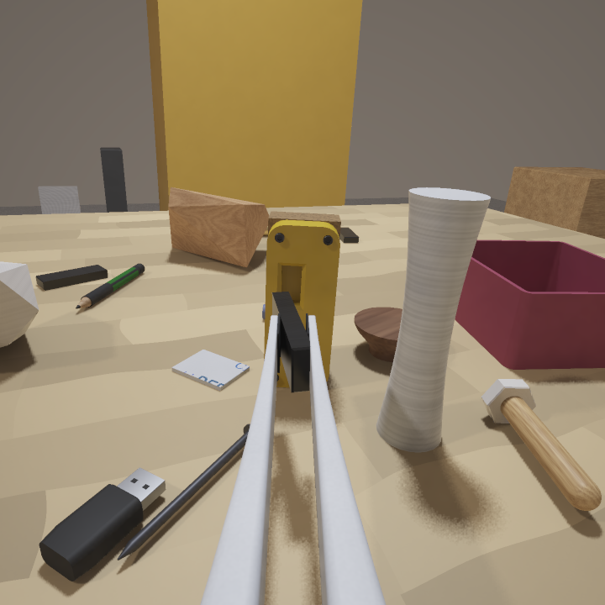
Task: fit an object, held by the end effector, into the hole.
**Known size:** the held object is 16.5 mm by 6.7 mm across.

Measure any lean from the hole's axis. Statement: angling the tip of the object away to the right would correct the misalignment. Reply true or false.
true
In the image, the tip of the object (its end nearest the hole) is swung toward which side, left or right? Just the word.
left
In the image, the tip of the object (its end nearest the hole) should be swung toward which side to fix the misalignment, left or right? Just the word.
right
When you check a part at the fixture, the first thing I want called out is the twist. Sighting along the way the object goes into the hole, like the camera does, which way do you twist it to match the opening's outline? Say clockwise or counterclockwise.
clockwise
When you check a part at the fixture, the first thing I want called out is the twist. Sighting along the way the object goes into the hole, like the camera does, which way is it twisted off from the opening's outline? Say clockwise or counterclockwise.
counterclockwise
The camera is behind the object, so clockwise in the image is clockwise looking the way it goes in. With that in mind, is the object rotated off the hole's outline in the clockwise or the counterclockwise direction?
It's rotated off in the counterclockwise direction.
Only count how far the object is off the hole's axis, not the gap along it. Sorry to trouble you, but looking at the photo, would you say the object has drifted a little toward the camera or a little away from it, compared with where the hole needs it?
away
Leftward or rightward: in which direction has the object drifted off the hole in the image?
Leftward
